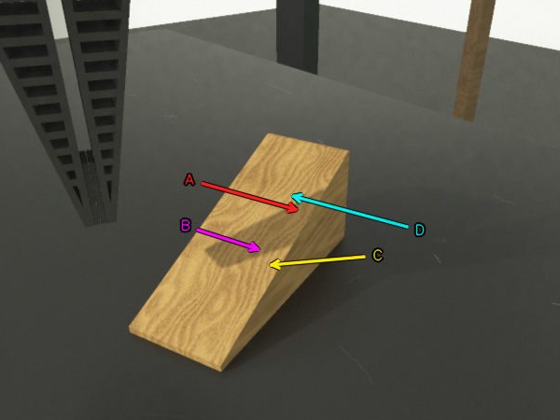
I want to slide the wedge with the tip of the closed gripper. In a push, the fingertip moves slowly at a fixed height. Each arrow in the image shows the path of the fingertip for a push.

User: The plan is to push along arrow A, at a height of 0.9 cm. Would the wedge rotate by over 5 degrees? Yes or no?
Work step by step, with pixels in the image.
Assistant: The push goes from (202, 183) to (296, 209).
In the image, it goes mostly right.
The center of mass is at (268, 232). Projected to the push's height, it's at (268, 245).
The push's line passes above the center of mass.
Pushing right, above the center of mass, turns it clockwise.
Answer: Yes
